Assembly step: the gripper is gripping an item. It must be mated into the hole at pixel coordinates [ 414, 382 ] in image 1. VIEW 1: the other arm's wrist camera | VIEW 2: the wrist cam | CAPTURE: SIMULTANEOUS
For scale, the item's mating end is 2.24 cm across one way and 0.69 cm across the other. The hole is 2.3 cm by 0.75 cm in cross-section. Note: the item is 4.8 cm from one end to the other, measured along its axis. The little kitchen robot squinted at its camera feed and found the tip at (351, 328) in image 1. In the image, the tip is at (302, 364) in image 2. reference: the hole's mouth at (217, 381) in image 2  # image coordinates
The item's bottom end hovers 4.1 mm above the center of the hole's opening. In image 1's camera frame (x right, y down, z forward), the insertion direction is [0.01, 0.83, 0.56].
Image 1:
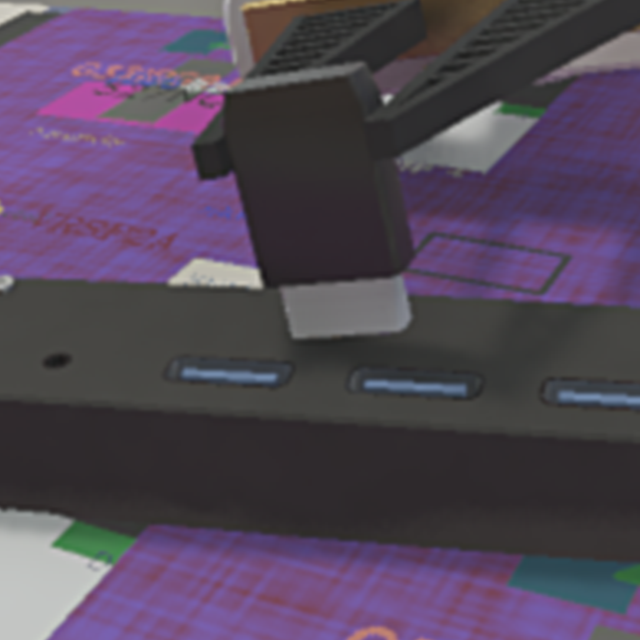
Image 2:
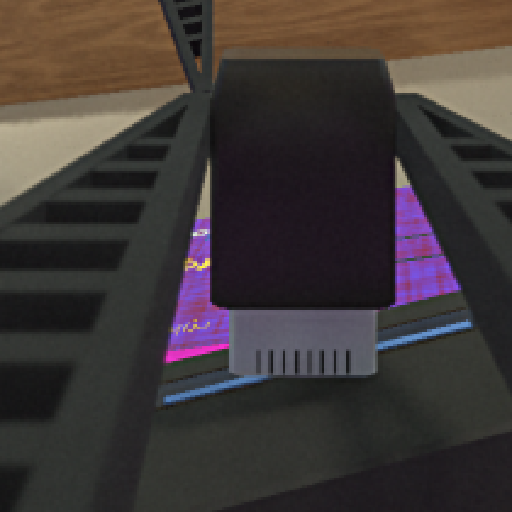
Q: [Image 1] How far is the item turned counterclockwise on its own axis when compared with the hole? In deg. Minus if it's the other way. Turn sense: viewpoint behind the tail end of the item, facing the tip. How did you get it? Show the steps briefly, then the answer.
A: Across its tip, its midline runs from (296, 331) to (408, 324)
Matched to the hole, that would run from (294, 334) to (409, 321)
So it's rolled about 6° clockwise
So: -6
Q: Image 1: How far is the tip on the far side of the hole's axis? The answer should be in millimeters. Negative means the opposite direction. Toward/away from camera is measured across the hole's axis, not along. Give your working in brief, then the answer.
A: Image 1: tip at (351, 328), hole at (414, 382)
Image 2: tip at (302, 364), hole at (217, 381)
Let g be the gap along the axis, d the offset away from image 1's camera, and s the offset to the right in image 1
s ≈ -10.7 mm
In image 1 it looks 10.7 mm out along the axis: 0.84 g + 0.54 d + 0.01 s = 10.7
In image 2 it looks -0.7 mm out along the axis: 0.92 g - 0.39 d - 0.08 s = -0.7
Solving: g = 4.1 mm, d = 13.6 mm
So: +13.6
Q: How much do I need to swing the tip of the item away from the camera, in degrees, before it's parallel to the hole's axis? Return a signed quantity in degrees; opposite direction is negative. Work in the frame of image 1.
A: +9
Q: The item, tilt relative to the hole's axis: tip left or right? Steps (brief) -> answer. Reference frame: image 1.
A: Tip at (351, 328)
30 mm back along its center line: (315, 173)
If it were straight, that would be at (339, 179)
The difference has a component of 24.7 px left
At about 5.71 px/mm, that's 24.7 / 5.71 = 4.3 mm
Its tail end leans asin(4.3 / 30) = 8° that way, so its tip points right
So: right
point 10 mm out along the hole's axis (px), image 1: (412, 334)
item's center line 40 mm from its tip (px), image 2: (302, 104)
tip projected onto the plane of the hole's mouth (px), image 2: (307, 391)
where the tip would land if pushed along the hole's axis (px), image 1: (353, 347)
